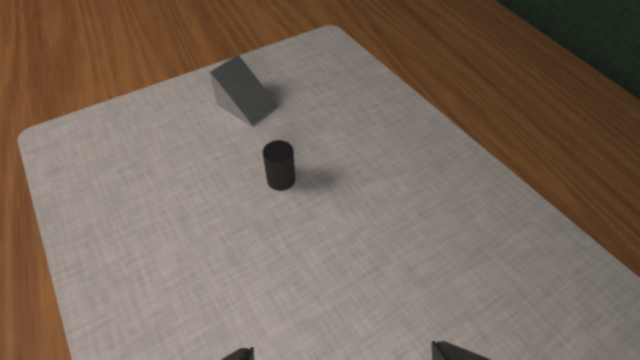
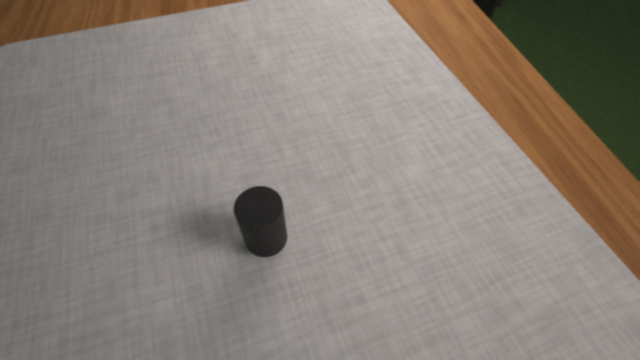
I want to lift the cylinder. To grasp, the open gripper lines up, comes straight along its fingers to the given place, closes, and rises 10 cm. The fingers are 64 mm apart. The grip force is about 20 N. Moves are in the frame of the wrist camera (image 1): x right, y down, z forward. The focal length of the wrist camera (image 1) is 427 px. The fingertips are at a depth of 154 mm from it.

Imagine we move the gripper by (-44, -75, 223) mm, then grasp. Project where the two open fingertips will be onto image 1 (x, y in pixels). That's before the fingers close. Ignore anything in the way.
(243, 166) and (315, 165)

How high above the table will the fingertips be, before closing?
24 mm

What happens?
It's held firmly, and lifts cleanly.
